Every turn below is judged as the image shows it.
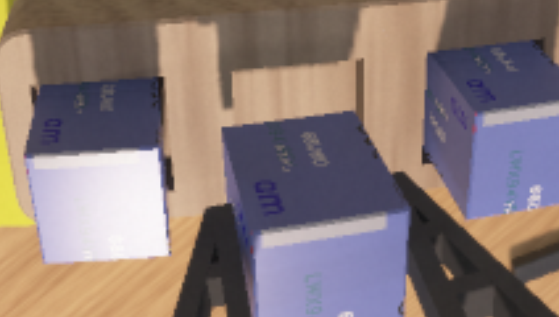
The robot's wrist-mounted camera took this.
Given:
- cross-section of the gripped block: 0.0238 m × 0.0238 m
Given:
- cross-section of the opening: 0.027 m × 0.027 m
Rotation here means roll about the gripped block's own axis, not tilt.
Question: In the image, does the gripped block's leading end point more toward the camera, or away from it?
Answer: away
